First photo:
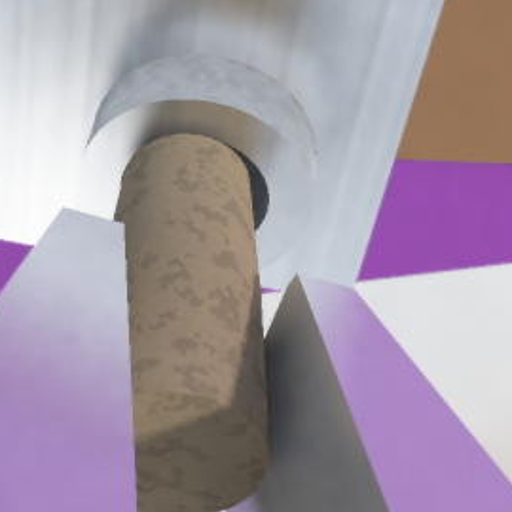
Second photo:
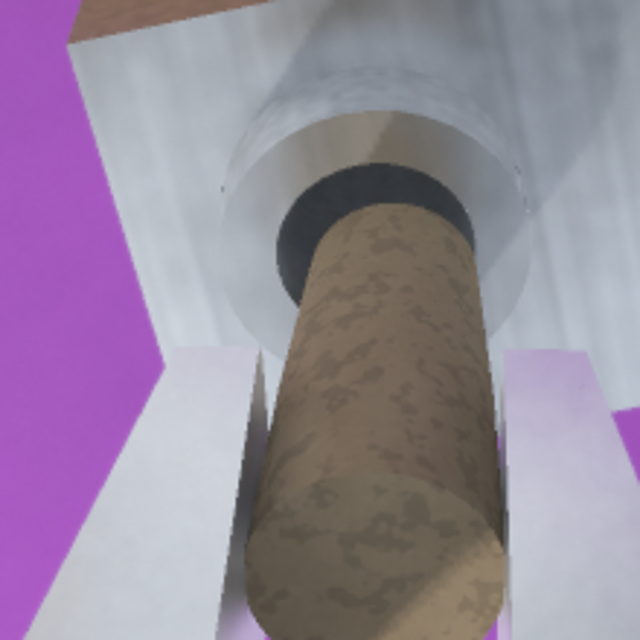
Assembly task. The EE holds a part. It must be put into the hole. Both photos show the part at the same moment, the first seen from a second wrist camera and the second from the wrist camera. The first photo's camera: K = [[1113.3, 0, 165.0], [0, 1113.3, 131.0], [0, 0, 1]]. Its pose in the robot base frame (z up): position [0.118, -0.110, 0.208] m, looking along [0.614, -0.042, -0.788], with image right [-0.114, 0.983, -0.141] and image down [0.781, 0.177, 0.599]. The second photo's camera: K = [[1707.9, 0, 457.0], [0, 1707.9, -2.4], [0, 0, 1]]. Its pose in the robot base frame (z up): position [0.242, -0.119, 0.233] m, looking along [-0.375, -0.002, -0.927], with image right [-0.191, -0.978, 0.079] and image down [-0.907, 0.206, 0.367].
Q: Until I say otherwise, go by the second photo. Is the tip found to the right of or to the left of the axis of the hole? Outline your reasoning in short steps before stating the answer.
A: Tip at (394,275), hole at (376,252)
Gap along the axis ≈ 0.6 mm
Pushed straight in, it lands at (393,270)
Its miss has a component of 16.0 px right
Scale that way ≈ 14.72 px/mm
Offset = 16.0 / 14.72 = 1.1 mm
Final answer: Right
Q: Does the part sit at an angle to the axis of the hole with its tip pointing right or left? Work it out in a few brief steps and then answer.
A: Tip at (394,275)
20 mm back along its center line: (382,465)
If it were straight, that would be at (410,456)
The difference has a component of 28.5 px left
At about 17.55 px/mm, that's 28.5 / 17.55 = 1.6 mm
Its tail end leans asin(1.6 / 20) = 5° that way, so its tip points right
Final answer: Right
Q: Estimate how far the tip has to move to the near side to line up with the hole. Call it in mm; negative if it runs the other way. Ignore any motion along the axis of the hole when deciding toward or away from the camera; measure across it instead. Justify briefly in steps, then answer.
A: The second photo: tip at (394,275), hole at (376,252)
The first photo: tip at (186,184), hole at (194,195)
Let g be the gap along the axis, d the offset away from the second photo's camera, and s the offset to the right in the second photo
s ≈ 1.1 mm
In the second photo it looks 1.6 mm out along the axis: 0.5 g + 0.87 d - 0.01 s = 1.6
In the first photo it looks -0.8 mm out along the axis: 0.65 g - 0.75 d - 0.1 s = -0.8
Solving: g = 0.6 mm, d = 1.5 mm
Final answer: 1.5
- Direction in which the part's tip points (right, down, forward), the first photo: [0.06, -0.60, 0.80]
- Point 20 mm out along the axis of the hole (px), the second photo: (388,429)
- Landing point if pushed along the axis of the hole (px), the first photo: (187,179)
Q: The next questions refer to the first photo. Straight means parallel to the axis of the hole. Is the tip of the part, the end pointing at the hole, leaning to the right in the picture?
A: No
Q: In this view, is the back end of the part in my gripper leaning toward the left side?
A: No
